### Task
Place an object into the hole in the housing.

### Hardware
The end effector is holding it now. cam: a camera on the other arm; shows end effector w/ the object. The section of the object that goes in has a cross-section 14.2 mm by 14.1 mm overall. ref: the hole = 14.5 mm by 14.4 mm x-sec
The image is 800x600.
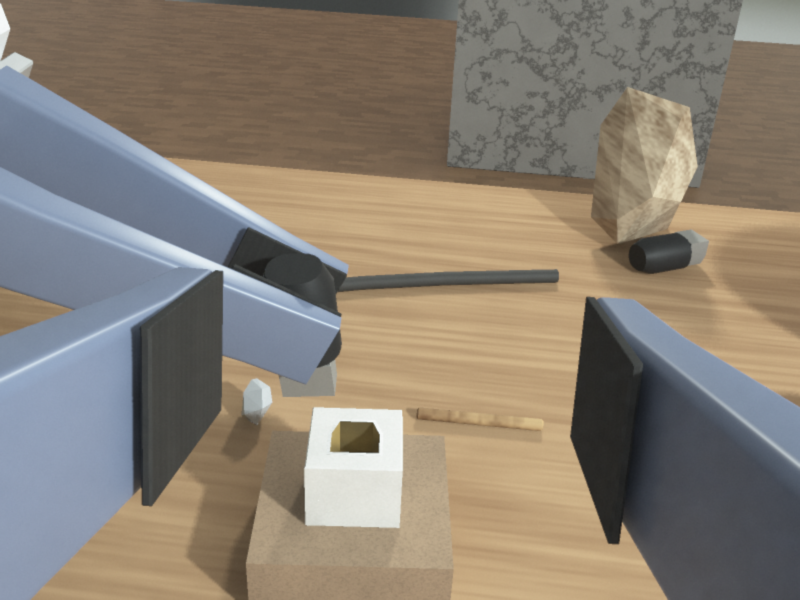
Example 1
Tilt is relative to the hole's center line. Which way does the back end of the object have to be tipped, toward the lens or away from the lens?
Away from the lens
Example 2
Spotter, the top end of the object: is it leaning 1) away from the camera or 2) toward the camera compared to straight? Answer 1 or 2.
2
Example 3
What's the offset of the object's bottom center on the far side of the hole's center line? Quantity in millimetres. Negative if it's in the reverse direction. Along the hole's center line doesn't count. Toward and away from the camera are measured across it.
-5
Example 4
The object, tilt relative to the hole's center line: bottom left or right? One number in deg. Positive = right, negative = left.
6
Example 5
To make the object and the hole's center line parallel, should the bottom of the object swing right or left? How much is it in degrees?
left, 6°
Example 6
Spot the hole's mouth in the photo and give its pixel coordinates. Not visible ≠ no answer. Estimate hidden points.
(355, 436)
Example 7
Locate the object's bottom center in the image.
(311, 378)
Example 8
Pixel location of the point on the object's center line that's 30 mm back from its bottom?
(297, 293)
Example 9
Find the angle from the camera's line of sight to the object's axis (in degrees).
46°
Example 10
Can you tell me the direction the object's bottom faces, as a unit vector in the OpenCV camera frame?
[0.05, 0.77, 0.63]
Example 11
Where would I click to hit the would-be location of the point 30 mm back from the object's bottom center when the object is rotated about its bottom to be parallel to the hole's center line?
(309, 283)
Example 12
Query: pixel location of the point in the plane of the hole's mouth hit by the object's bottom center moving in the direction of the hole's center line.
(312, 448)
